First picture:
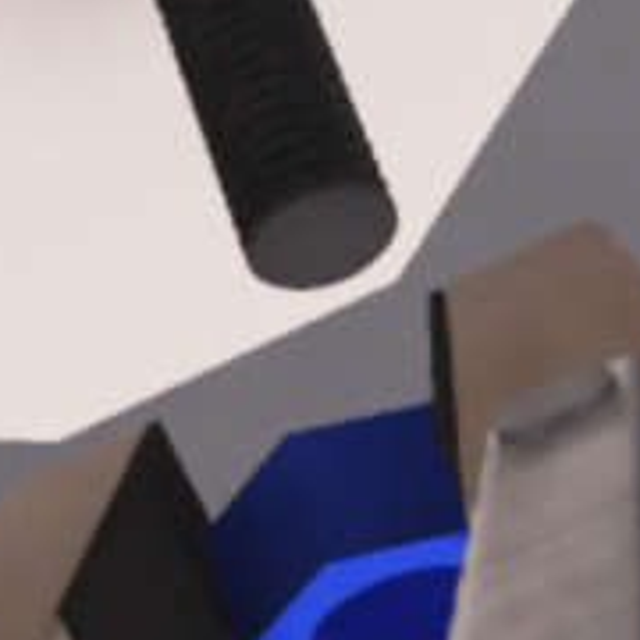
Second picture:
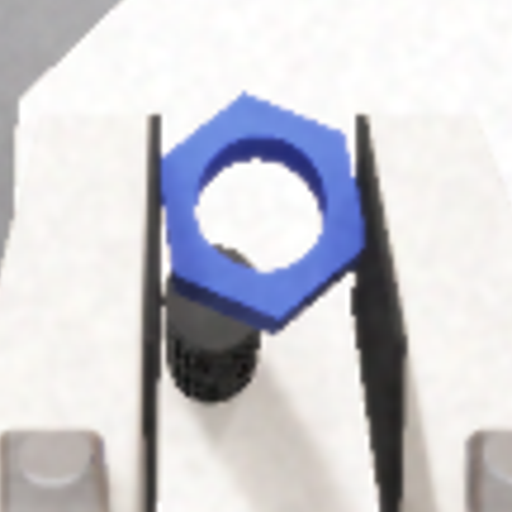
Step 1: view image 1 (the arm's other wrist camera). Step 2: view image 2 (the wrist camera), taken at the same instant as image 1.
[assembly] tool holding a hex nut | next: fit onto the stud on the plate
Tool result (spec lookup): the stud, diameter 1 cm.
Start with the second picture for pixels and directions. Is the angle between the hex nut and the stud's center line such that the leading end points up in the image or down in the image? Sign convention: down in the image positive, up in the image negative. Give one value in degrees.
-0.1
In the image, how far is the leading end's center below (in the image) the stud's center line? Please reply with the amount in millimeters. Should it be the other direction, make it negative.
-3.2
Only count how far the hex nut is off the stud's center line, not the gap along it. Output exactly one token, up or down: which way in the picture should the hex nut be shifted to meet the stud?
down
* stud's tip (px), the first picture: [323, 241]
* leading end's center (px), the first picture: [359, 494]
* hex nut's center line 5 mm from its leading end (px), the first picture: [385, 568]
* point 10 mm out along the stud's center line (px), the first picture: [373, 372]
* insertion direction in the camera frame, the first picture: [-0.30, -0.74, 0.59]
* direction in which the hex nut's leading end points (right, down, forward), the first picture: [-0.30, -0.74, 0.60]
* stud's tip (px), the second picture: [214, 297]
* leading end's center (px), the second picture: [257, 224]
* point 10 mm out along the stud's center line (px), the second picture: [215, 275]
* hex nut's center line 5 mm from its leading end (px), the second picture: [259, 211]
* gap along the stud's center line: 15.0 mm
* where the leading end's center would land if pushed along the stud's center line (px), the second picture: [252, 261]
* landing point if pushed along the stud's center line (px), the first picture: [288, 293]
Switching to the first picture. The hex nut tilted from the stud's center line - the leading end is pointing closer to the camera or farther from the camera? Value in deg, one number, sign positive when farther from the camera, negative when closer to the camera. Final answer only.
0.1
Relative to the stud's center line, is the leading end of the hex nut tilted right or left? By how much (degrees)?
0.2° right
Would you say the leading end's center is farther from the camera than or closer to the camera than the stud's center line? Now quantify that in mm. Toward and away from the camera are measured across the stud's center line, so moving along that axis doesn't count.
3.7 mm farther
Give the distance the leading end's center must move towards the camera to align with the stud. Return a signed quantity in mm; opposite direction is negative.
3.7
